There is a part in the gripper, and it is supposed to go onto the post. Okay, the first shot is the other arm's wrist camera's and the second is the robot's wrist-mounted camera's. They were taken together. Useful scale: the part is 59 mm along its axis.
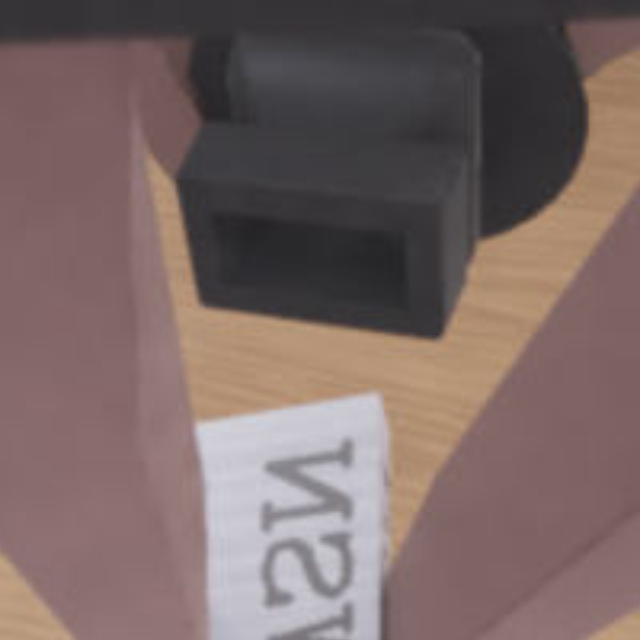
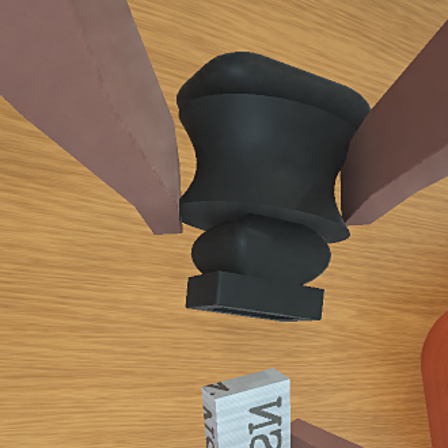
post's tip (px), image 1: (285, 429)
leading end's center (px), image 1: (310, 260)
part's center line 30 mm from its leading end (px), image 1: (399, 68)
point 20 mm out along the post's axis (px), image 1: (285, 260)
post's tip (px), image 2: (245, 382)
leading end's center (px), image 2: (252, 314)
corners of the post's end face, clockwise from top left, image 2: (201, 386), (273, 367), (290, 379), (215, 399)
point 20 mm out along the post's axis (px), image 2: (243, 314)
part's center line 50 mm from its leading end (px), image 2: (272, 120)
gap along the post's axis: 19.4 mm
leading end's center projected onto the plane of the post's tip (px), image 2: (255, 380)
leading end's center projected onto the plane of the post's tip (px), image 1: (310, 425)
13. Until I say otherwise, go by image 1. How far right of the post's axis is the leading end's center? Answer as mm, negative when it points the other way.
2.9
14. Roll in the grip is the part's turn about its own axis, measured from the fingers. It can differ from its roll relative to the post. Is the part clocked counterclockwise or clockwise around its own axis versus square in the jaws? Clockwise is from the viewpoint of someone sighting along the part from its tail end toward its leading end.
counterclockwise
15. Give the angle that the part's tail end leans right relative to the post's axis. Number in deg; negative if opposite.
21
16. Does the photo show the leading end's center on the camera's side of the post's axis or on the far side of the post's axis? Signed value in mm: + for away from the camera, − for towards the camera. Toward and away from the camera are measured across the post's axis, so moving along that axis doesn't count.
-0.5
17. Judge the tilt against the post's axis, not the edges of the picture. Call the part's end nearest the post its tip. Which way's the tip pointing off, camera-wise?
Toward the camera.
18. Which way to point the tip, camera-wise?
Away from the camera.
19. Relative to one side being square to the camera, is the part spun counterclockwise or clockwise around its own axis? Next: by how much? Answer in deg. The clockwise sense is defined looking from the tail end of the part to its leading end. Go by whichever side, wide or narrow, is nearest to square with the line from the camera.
clockwise, 27 degrees
